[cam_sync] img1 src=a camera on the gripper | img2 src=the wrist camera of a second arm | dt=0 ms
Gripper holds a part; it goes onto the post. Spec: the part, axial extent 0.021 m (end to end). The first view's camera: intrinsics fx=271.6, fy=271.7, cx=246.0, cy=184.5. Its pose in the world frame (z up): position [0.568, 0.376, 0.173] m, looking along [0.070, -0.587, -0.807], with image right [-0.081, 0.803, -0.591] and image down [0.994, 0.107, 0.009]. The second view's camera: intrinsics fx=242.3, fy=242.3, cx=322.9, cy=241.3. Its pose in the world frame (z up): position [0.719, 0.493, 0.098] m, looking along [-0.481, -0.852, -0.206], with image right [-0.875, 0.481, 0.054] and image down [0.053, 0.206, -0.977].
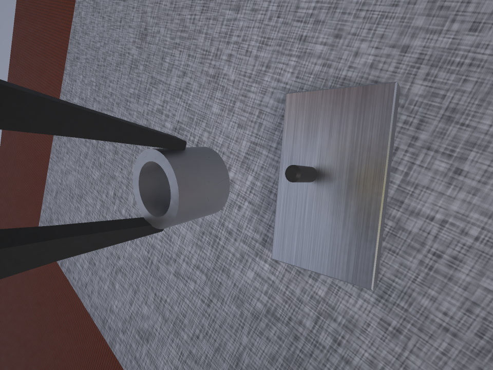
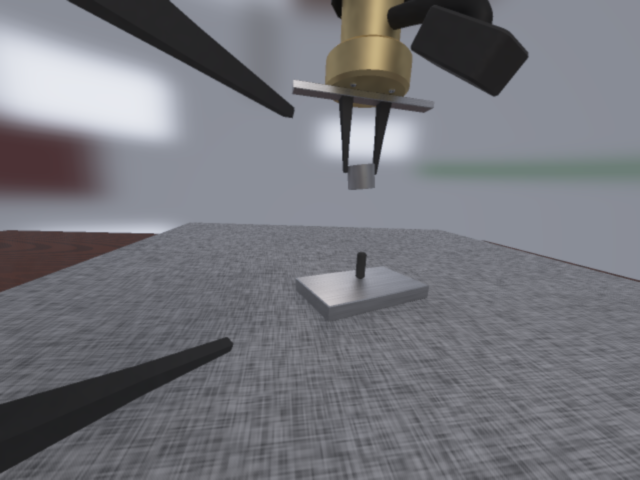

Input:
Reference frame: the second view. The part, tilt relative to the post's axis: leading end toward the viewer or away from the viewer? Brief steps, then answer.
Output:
If it were straight, the part would be seen about 91° from end-on
It's seen about 88° from end-on
Its tail end leans 91 - 88 = 3° toward the viewer, so its leading end points away from the viewer
Answer: Away
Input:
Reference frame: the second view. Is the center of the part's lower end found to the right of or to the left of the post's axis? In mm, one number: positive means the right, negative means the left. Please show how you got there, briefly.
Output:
Leading end at (361, 188), post at (362, 252)
Gap along the axis ≈ 61.3 mm
Pushed straight on, it lands at (356, 251)
Its miss has a component of 5.9 px to the left
Scale that way ≈ 1.02 px/mm
Offset = 5.9 / 1.02 = 5.8 mm
Answer: -5.8
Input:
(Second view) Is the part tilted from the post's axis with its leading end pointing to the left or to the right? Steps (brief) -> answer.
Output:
Leading end at (361, 188)
20 mm back along its center line: (360, 166)
If it were straight, that would be at (363, 166)
The difference has a component of 2.9 px to the left
At about 1.09 px/mm, that's 2.9 / 1.09 = 2.7 mm
Its tail end leans asin(2.7 / 20) = 8° that way, so its leading end points to the right
Answer: Right
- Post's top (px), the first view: (291, 173)
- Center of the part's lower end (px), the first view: (205, 180)
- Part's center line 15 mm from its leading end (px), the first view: (171, 186)
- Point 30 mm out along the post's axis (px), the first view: (261, 171)
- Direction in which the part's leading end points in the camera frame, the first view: [0.63, -0.14, 0.76]
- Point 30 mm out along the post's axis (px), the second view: (364, 222)
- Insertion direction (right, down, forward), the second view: [-0.05, 0.98, 0.21]
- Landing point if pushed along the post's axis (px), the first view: (284, 181)
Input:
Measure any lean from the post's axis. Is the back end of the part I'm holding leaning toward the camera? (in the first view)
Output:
No.
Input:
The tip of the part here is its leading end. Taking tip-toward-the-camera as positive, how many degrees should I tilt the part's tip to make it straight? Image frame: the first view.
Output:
-3 degrees
